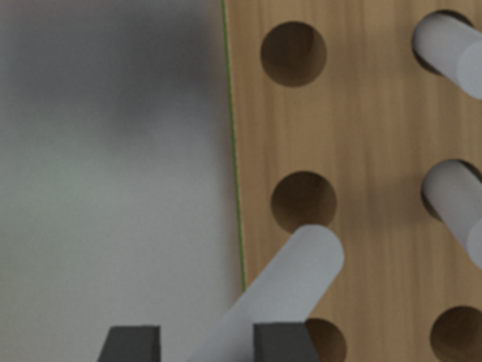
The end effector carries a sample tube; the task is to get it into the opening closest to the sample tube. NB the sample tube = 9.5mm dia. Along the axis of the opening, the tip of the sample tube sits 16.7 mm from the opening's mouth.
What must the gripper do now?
Swing the sample tube's rear end 30.0° right, pivoting on its leading end. Move the sample tube 2.2 mm towards the camera. Then push it straight in.
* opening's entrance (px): x=303, y=203
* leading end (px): x=319, y=248
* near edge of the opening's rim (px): x=293, y=172
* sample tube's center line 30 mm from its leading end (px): x=241, y=349
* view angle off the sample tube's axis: 36.4°
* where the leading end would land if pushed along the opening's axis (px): x=307, y=214
